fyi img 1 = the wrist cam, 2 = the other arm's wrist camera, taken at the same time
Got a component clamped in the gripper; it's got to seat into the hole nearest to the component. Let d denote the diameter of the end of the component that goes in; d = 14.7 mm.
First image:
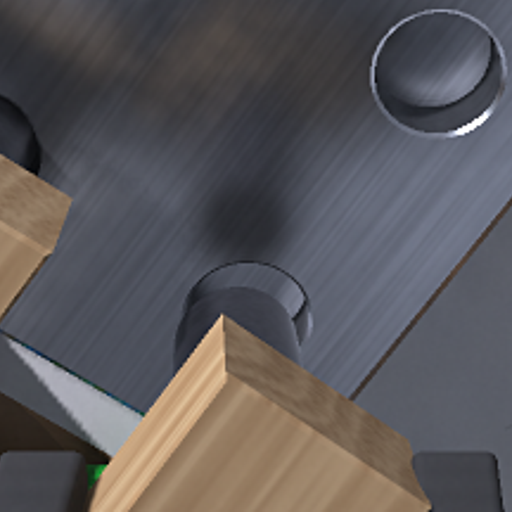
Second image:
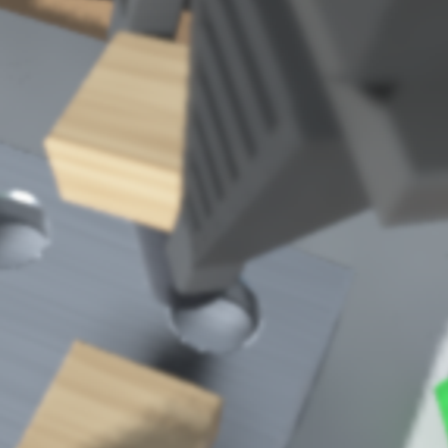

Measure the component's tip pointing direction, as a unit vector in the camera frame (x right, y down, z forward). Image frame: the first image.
[-0.14, -0.10, 0.99]

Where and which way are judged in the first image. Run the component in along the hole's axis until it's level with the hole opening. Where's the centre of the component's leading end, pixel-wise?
(240, 281)

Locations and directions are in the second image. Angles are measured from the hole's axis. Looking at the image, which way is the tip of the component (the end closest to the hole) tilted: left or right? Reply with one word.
right

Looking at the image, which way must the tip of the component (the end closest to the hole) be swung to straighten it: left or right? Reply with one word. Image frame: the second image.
left

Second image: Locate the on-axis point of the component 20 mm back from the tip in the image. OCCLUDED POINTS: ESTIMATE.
(174, 198)

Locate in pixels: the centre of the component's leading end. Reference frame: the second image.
(189, 273)

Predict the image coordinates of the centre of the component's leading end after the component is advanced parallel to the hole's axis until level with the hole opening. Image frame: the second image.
(185, 319)

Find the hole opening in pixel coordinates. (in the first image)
(247, 320)

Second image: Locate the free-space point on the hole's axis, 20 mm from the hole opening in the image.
(224, 247)

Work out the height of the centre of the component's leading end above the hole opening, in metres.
0.015

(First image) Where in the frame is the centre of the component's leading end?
(235, 346)

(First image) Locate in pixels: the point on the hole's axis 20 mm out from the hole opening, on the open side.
(241, 413)

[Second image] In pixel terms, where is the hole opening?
(215, 310)

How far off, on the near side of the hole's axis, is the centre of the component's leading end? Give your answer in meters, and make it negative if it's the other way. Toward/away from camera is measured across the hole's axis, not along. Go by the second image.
0.003

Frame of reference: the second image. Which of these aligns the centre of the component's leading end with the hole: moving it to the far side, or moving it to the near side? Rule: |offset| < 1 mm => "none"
Far side

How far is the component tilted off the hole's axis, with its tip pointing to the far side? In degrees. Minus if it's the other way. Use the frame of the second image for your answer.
-1

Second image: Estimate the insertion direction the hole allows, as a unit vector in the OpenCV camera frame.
[0.02, 0.54, 0.84]

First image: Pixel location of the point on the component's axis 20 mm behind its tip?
(242, 427)
